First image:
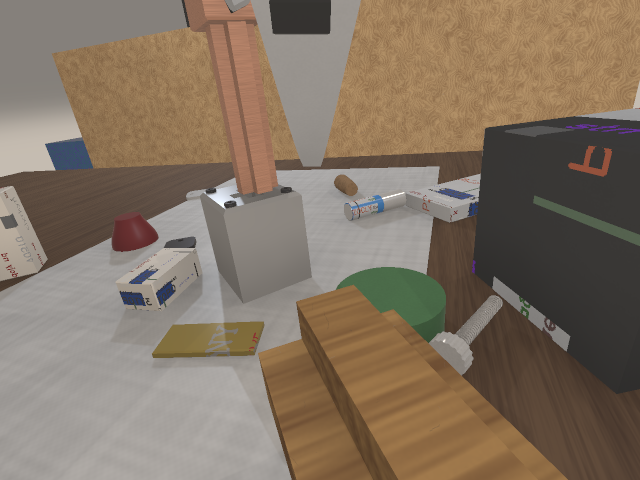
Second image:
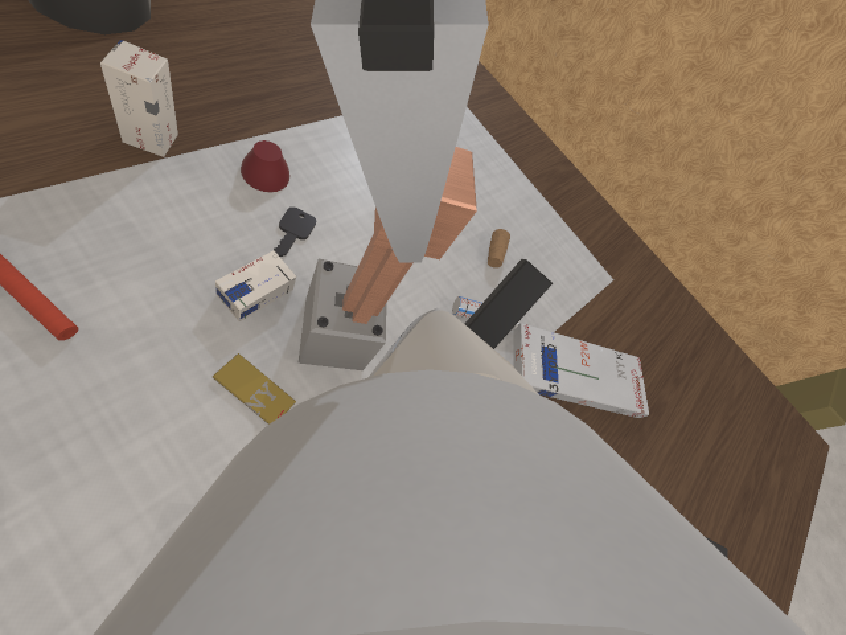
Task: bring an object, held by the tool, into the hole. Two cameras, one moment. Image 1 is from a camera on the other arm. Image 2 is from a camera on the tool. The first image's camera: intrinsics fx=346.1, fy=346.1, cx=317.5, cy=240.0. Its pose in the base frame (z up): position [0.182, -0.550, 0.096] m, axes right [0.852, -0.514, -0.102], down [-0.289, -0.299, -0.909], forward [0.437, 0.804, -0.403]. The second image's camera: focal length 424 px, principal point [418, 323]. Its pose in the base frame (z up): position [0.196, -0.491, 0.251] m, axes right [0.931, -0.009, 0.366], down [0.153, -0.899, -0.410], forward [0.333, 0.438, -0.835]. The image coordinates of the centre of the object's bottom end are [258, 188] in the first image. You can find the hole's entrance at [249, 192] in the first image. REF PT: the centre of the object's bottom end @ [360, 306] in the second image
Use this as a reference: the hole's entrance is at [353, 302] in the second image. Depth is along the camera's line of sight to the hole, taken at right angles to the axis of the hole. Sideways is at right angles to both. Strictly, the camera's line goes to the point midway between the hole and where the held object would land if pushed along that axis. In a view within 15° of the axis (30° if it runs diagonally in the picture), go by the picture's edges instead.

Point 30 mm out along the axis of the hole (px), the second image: [367, 274]
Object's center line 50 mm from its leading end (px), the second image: [389, 256]
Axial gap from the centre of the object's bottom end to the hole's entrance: 1 mm
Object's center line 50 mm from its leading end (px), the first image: [239, 83]
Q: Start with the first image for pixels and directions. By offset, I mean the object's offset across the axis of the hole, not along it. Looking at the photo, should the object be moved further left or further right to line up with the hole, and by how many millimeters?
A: Further left, 5 mm
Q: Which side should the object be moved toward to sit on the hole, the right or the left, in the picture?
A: left
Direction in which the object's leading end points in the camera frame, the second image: [-0.37, 0.41, 0.84]
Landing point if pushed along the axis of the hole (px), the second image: [359, 308]
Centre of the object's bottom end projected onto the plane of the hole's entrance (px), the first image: [258, 191]
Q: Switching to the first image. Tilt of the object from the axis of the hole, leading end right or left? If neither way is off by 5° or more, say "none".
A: none
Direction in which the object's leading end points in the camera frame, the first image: [0.10, 0.91, 0.40]
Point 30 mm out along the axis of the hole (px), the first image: [238, 132]
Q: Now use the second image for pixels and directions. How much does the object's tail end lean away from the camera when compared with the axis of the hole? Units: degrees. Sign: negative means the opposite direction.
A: 0
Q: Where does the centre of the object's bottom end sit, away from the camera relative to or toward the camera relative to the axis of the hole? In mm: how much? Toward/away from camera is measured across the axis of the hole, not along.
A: Toward, 1 mm
